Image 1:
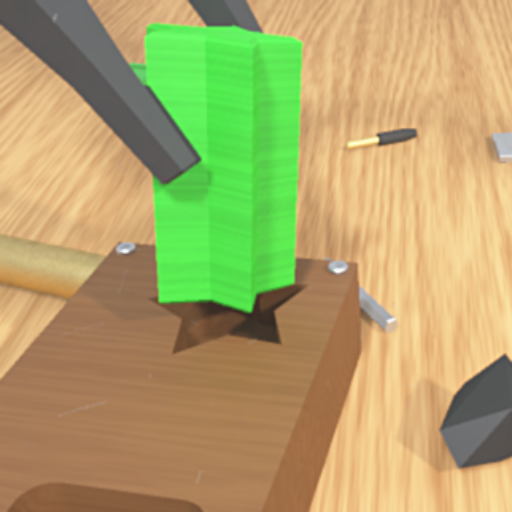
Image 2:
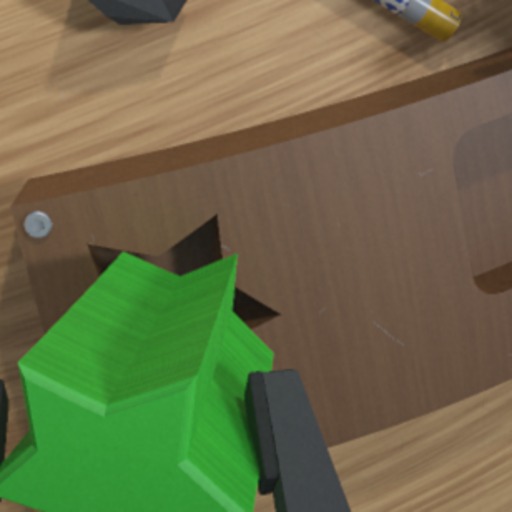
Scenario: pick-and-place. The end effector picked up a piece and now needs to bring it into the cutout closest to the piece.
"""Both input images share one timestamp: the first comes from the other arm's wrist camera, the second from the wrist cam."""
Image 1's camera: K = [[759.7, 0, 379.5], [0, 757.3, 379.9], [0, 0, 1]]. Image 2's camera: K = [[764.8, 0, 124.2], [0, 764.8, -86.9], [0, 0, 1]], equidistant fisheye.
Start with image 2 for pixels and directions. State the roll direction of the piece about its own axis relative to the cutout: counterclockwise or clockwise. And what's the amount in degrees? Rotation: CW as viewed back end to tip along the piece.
Clockwise, 12°

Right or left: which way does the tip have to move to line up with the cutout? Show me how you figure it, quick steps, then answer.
Tip at [182, 323], cutout at [172, 311]
Gap along the axis ≈ 8.0 mm
Pushed straight in, it lands at [179, 312]
Its miss has a component of 6.5 px right
Scale that way ≈ 4.21 px/mm
Offset = 6.5 / 4.21 = 1.5 mm
Final answer: Left

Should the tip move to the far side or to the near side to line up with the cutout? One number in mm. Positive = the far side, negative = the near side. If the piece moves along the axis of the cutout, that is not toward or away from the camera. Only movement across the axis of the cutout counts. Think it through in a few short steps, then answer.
Image 2: tip at [182, 323], cutout at [172, 311]
Image 1: tip at [221, 287], cutout at [228, 306]
Let g be the gap along the axis, d the offset away from image 2's camera, and s the offset to the right in image 2
s ≈ 1.5 mm
In image 2 it looks 3.4 mm out along the axis: 0.35 g + 0.94 d - 0.01 s = 3.4
In image 1 it looks 6.0 mm out along the axis: 0.83 g + 0.25 d - 0.51 s = 6.0
Solving: g = 7.9 mm, d = 0.7 mm
Final answer: -0.7

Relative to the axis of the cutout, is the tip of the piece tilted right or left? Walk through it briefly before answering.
Tip at [182, 323]
50 mm back along its center line: [136, 419]
If it were straight, that would be at [206, 423]
The difference has a component of 67.3 px left
At about 5.99 px/mm, that's 67.3 / 5.99 = 11.2 mm
Its back end leans asin(11.2 / 50) = 13° that way, so its tip points right
Final answer: Right

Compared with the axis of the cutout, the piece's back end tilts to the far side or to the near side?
Near side

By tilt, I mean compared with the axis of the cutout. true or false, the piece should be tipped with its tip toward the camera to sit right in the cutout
true

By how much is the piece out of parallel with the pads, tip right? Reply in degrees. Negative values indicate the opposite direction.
13
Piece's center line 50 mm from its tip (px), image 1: [218, 114]
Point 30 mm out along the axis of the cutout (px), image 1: [213, 219]
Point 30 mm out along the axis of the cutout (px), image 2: [182, 359]
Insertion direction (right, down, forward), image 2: [-0.01, 0.17, 0.99]
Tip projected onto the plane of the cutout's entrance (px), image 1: [225, 309]

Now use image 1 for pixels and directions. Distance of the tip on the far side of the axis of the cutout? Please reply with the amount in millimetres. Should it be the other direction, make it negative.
-1.1
